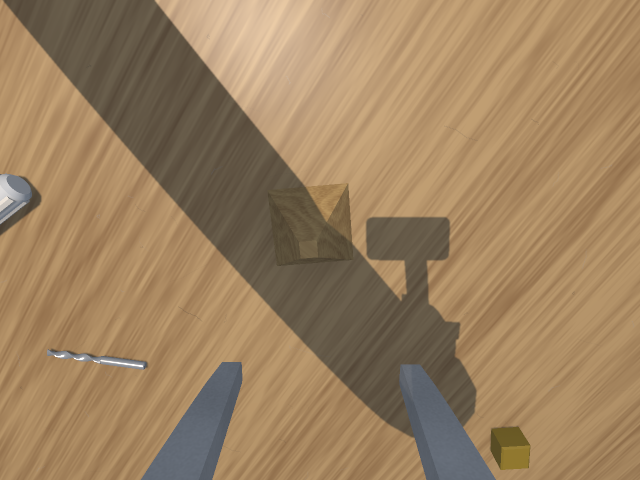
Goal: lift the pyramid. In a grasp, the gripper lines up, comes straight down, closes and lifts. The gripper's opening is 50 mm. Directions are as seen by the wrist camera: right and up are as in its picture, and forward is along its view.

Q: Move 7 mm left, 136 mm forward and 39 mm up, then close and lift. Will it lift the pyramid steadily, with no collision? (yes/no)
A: yes

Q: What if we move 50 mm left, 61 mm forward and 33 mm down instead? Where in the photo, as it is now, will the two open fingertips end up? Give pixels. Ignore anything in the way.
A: (161, 397) and (267, 398)

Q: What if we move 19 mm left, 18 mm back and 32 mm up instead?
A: (160, 275) and (344, 278)

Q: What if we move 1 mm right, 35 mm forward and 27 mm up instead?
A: (261, 274) and (385, 276)

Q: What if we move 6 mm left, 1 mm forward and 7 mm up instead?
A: (223, 346) and (379, 348)

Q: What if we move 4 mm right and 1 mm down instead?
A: (254, 375) and (411, 377)

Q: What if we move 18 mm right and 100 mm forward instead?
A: (308, 312) and (395, 313)
